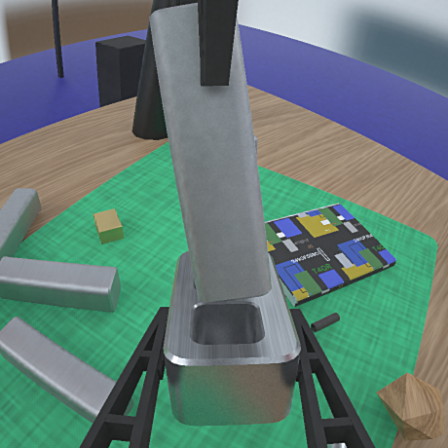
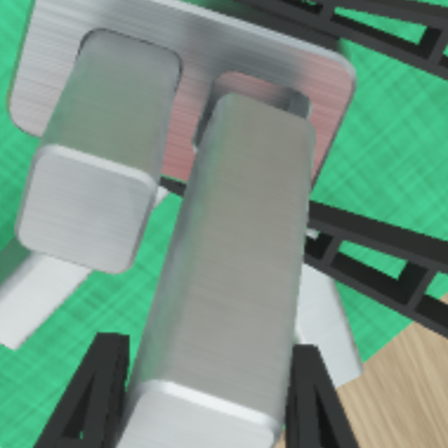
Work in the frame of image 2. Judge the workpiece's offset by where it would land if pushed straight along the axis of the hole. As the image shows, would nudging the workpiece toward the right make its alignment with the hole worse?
Yes

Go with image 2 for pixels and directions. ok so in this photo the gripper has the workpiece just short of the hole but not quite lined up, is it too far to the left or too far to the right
too far to the right

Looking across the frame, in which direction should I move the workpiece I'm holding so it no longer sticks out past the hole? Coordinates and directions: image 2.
To the left.

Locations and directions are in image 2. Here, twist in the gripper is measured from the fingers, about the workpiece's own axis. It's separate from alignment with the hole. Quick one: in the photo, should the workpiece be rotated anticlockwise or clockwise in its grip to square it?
It should be rotated anticlockwise in its grip.

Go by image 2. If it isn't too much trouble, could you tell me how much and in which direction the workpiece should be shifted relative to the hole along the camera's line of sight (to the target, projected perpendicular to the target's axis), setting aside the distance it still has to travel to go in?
2 mm away from the camera

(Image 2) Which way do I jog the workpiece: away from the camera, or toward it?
away

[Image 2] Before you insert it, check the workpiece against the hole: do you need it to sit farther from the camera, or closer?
Farther

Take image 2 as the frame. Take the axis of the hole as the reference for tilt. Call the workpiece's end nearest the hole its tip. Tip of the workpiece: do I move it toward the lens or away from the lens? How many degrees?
Away from the lens, 6°

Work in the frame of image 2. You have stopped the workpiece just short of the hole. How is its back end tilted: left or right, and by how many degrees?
Left, 7°

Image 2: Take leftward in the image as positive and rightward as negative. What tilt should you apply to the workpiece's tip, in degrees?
7°
